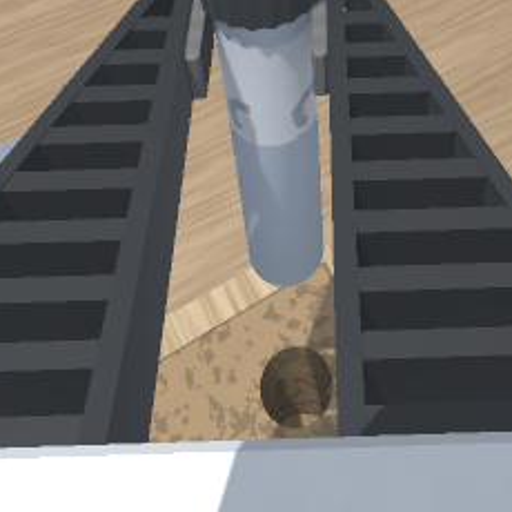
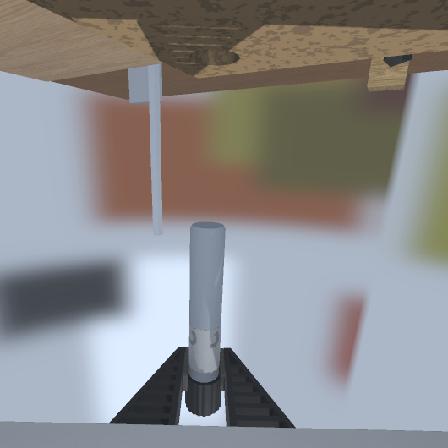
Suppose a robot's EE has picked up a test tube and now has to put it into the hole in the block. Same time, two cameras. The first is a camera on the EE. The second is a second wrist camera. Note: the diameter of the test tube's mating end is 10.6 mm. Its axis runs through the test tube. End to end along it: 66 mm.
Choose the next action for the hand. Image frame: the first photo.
It's lined up and straight, so slide it straight in.
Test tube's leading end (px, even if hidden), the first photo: [286, 252]
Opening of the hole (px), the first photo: [296, 385]
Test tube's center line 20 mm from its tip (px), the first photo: [278, 169]
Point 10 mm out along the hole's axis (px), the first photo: [293, 359]
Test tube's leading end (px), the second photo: [207, 225]
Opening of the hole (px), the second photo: [214, 57]
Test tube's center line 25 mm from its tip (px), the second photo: [205, 300]
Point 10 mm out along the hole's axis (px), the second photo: [213, 102]
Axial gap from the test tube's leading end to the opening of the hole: 42.8 mm
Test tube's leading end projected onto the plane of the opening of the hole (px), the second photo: [212, 58]
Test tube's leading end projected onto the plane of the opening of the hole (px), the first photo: [299, 382]
